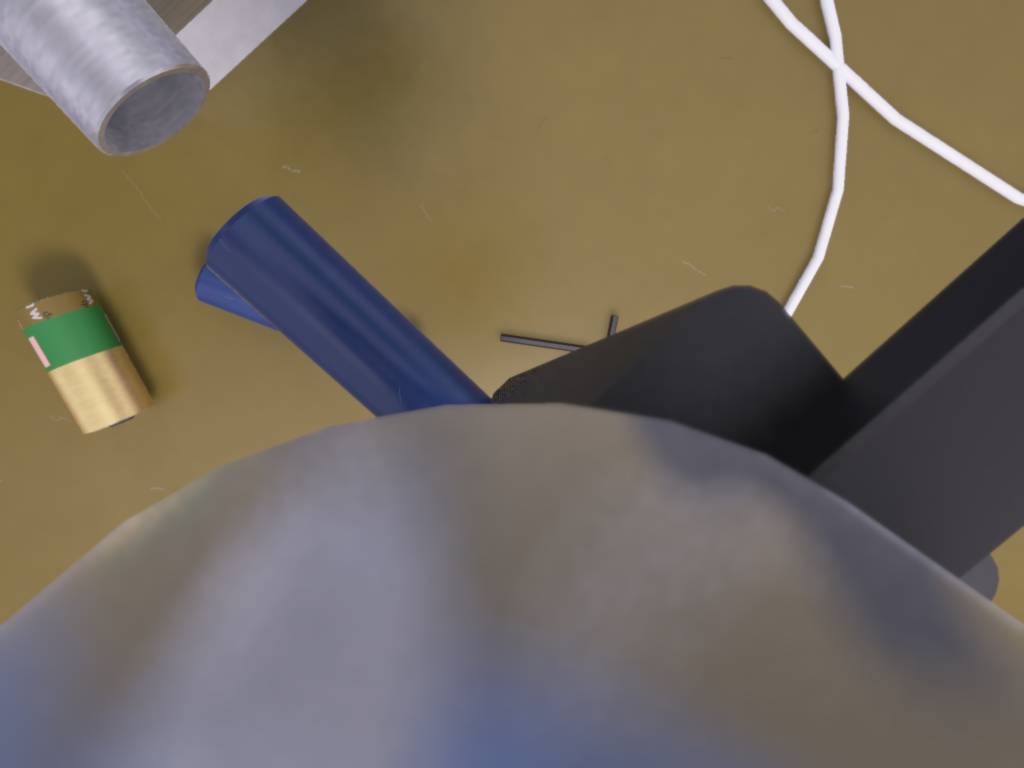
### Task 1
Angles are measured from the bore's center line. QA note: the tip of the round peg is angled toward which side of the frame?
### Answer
Left
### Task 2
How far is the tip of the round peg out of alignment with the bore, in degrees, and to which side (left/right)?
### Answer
6 degrees, left
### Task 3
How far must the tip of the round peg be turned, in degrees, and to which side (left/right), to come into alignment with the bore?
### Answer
6 degrees, right
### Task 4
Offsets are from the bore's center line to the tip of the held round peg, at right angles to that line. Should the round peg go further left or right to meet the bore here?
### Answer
right
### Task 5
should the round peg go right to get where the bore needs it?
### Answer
yes
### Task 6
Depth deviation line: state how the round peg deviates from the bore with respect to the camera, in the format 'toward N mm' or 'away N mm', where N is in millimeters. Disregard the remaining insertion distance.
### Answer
toward 1.0 mm
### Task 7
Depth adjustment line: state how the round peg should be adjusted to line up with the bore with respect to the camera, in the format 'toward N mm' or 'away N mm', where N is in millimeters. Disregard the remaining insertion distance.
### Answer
away 1.0 mm
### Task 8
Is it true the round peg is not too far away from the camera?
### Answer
Yes
